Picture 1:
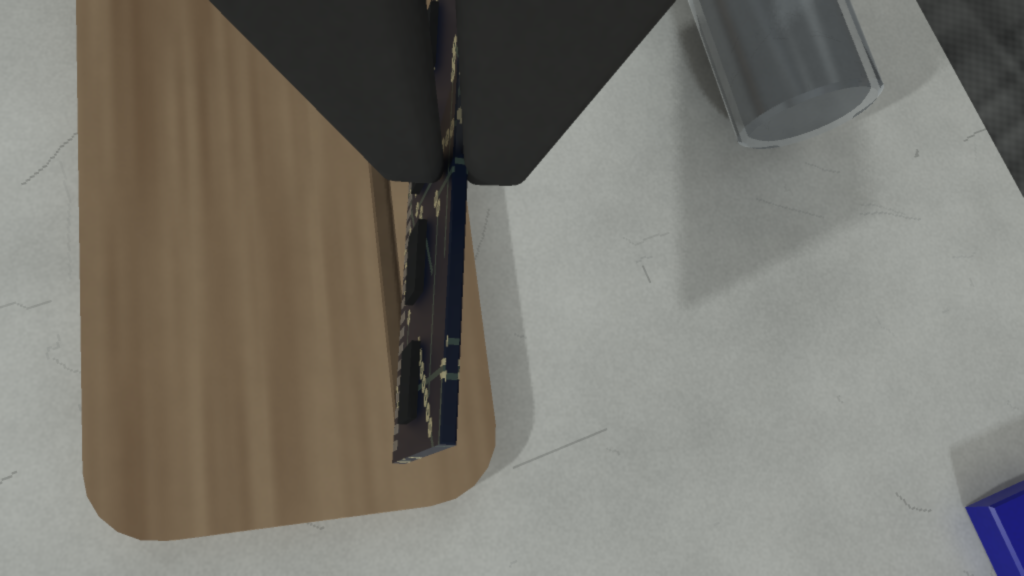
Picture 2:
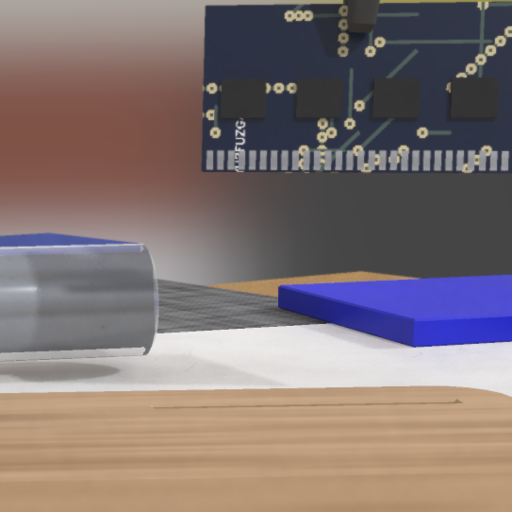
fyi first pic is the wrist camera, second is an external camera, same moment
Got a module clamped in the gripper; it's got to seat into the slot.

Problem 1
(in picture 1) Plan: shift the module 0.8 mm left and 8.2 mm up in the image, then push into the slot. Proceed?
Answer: Not yet. Tilt the module's upper end 5.4° left, pivoting on its leading end. Roll it 9.1° counterclockwise, as seen from its upper end. Then make that move, and push it straight in.
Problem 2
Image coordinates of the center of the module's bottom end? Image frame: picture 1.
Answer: [411, 242]
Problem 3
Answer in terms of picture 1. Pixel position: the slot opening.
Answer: [391, 274]
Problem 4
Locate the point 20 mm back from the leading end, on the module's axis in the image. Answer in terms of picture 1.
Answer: [440, 190]
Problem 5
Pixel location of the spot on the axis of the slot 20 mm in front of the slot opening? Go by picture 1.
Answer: [397, 240]
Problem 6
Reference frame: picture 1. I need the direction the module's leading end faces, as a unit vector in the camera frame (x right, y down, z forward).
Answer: [-0.26, 0.25, 0.93]
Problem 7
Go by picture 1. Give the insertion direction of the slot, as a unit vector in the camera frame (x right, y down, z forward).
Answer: [-0.17, 0.26, 0.95]
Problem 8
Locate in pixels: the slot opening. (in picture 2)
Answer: [306, 403]
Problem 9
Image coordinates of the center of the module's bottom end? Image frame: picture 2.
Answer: [355, 172]
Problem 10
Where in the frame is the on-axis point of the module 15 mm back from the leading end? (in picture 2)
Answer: [358, 91]
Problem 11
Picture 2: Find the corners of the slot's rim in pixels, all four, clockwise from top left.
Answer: [152, 404], [454, 399], [460, 402], [154, 408]
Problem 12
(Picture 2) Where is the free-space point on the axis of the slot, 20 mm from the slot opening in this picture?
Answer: [308, 301]
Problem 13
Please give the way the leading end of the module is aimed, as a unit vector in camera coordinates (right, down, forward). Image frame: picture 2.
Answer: [-0.01, 1.00, 0.08]
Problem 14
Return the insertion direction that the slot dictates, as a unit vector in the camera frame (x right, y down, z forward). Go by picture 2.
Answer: [0.01, 0.98, 0.17]
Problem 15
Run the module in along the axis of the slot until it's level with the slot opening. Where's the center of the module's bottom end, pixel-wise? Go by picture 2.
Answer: [348, 403]
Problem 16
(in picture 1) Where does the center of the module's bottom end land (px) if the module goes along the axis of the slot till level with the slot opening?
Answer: [394, 318]
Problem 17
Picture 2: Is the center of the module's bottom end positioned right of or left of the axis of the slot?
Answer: Right
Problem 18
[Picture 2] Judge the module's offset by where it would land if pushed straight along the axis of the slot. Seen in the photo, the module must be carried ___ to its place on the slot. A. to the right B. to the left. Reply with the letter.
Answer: B
